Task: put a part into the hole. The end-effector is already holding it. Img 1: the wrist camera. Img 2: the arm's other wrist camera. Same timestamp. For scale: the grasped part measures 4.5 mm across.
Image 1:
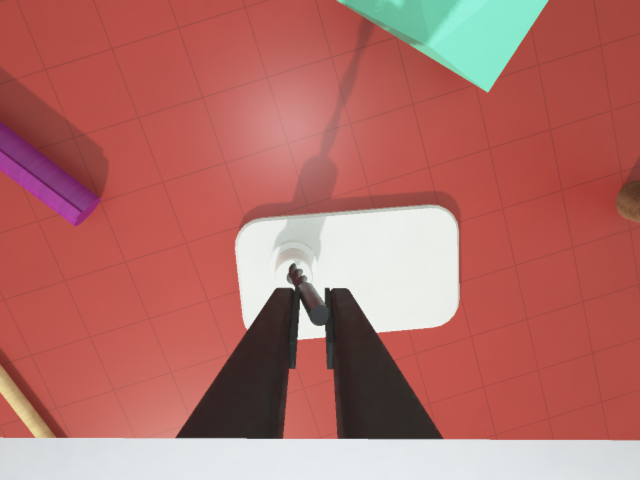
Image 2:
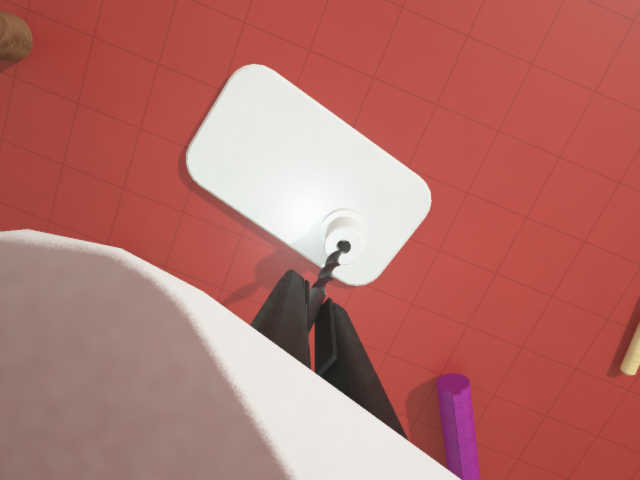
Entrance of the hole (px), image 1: (293, 277)
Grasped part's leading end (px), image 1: (294, 269)
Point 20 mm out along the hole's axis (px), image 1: (294, 298)
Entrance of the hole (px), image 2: (343, 246)
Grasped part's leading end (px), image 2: (336, 255)
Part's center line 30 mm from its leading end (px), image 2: (317, 293)
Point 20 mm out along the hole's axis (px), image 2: (342, 267)
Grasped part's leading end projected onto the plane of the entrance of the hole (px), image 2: (336, 253)
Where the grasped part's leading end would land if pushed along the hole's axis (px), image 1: (294, 268)
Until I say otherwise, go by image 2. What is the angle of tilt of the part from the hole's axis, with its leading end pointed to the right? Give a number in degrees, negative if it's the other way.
8
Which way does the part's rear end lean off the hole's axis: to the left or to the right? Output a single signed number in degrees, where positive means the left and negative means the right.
8
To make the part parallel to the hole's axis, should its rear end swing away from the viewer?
No
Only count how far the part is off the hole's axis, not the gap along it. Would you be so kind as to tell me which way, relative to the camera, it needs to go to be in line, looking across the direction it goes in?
Toward the camera
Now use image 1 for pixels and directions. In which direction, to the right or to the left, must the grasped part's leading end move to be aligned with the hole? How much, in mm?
Left, 0.2 mm
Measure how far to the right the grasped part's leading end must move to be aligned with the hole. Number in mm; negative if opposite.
-0.2
